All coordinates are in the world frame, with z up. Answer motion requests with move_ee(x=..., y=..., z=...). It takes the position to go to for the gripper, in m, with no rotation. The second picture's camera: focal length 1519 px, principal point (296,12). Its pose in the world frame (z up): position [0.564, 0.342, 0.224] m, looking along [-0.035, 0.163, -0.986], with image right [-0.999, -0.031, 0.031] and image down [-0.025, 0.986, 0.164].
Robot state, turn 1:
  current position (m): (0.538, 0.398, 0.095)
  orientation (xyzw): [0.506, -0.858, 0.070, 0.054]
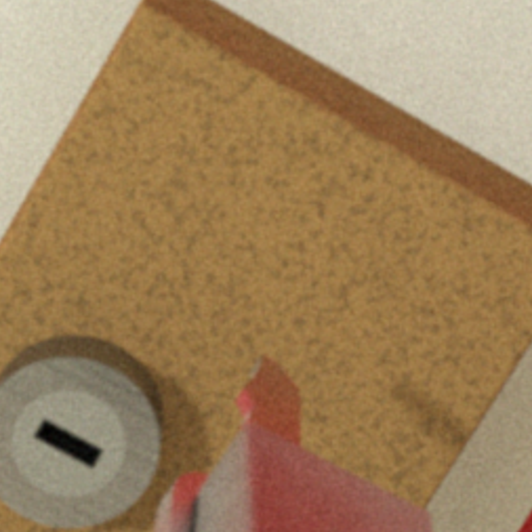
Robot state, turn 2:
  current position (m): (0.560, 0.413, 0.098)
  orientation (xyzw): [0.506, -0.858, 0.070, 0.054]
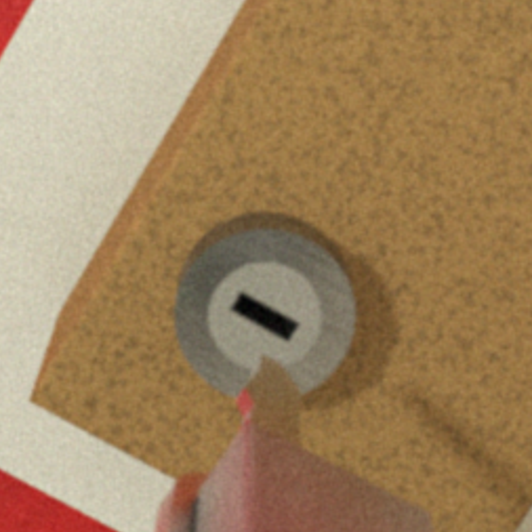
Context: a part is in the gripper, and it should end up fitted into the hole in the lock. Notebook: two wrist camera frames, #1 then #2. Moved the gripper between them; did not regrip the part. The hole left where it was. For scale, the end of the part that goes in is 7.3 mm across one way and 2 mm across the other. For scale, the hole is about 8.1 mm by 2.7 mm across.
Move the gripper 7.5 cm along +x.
move_ee(x=0.635, y=0.413, z=0.098)

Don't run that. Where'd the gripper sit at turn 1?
(0.538, 0.398, 0.095)

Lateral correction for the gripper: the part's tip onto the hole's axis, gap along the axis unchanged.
move_ee(x=0.560, y=0.413, z=0.098)
